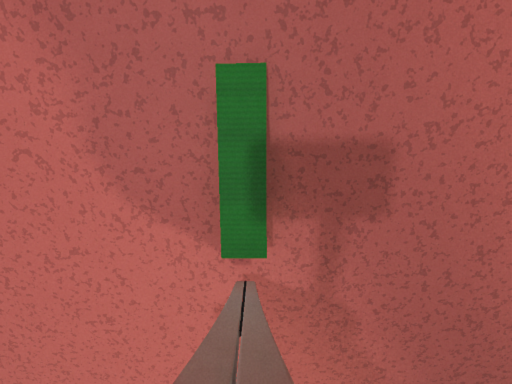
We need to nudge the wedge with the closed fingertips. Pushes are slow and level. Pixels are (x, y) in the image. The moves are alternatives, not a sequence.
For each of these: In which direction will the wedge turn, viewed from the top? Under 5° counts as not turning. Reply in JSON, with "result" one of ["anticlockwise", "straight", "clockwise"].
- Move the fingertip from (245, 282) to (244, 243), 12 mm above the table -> {"result": "straight"}
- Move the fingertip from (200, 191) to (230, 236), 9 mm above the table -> {"result": "anticlockwise"}
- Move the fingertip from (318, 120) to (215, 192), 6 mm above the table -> {"result": "anticlockwise"}
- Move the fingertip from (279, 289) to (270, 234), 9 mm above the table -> {"result": "straight"}
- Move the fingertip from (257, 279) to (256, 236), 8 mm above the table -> {"result": "straight"}
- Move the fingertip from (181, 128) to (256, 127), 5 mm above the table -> {"result": "clockwise"}
